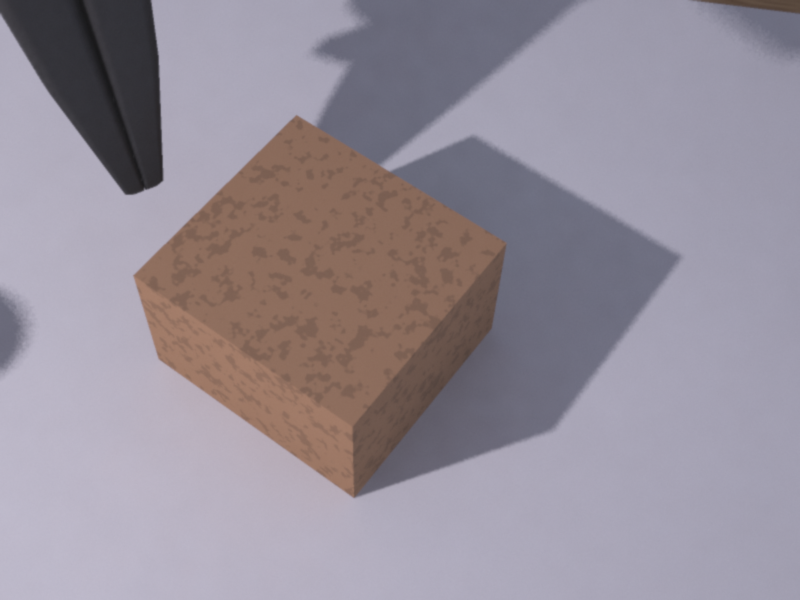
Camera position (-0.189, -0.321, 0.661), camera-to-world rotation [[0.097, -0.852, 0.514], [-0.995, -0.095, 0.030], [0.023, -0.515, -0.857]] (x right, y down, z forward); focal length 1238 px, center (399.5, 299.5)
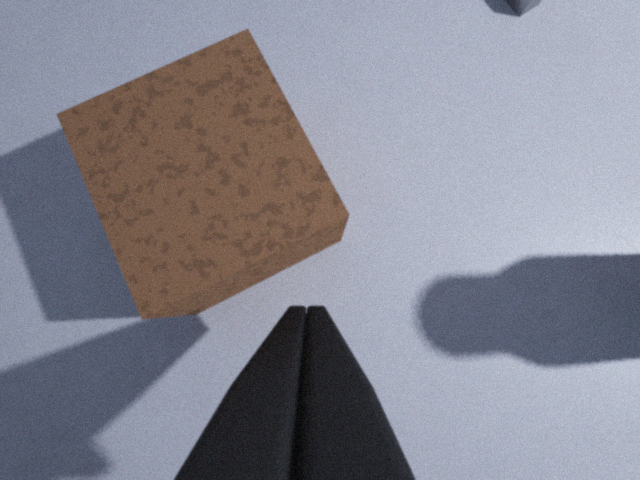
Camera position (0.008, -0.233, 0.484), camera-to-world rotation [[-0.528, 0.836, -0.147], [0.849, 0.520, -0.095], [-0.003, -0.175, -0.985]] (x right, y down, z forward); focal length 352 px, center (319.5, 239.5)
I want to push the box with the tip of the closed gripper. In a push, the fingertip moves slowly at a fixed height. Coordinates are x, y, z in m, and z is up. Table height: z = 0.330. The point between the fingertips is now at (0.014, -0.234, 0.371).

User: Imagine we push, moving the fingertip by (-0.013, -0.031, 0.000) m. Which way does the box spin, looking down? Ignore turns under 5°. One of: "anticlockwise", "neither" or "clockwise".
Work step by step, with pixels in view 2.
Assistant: The push goes from (307, 316) to (248, 230).
In view 2, it goes mostly up.
The center of mass is at (219, 186). Projected to the push's height, it's at (205, 170).
The push's line passes through the center of mass.
Pushing up, through the center of mass, slides it with almost no turn.
Answer: neither
